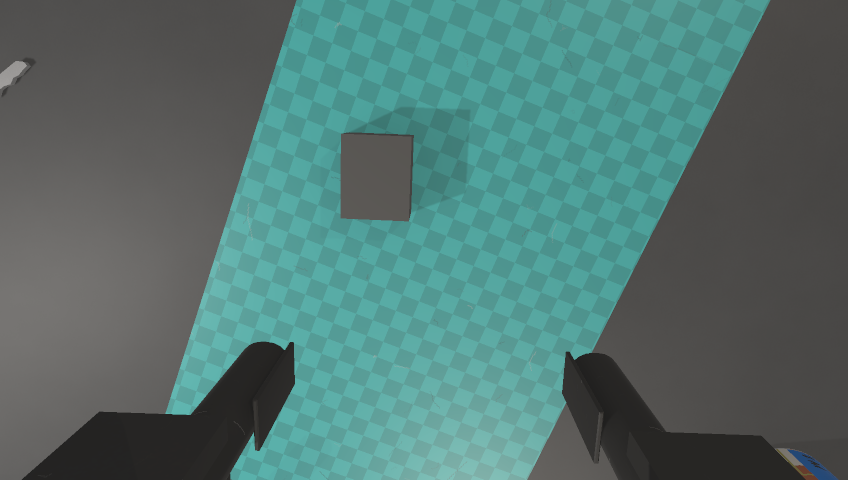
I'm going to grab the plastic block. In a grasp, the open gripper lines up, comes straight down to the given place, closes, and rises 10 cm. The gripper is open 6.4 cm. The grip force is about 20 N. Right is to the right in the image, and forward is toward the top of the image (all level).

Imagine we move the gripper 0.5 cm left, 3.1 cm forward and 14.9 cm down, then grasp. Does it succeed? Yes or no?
No

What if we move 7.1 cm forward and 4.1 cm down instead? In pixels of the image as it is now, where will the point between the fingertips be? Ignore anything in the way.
[431, 71]
